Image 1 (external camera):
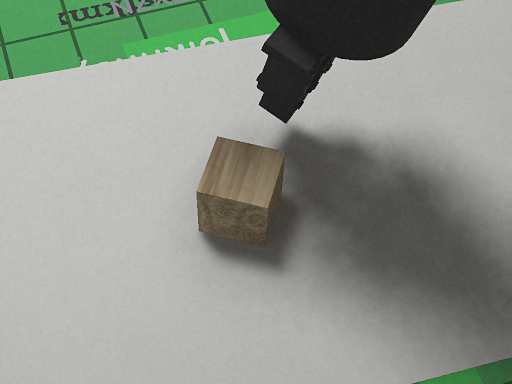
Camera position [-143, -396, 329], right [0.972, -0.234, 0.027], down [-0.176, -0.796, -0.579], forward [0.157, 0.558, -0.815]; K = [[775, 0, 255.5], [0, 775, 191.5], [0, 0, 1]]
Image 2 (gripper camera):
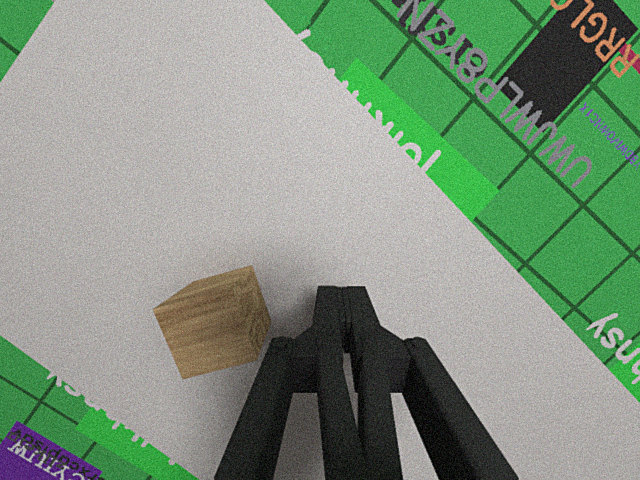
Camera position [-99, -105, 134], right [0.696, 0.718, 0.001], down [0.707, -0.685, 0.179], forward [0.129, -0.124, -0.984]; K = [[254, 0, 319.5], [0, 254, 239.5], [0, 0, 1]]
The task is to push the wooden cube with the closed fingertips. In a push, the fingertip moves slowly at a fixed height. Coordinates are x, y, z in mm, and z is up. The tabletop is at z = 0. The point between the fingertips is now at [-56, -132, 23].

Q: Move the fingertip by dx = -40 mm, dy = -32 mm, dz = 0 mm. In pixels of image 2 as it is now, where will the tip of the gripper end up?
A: [230, 288]

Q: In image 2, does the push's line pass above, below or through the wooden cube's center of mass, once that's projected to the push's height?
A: Above it

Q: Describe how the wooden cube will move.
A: It slides, and turns counterclockwise by about 20° (seen from above).
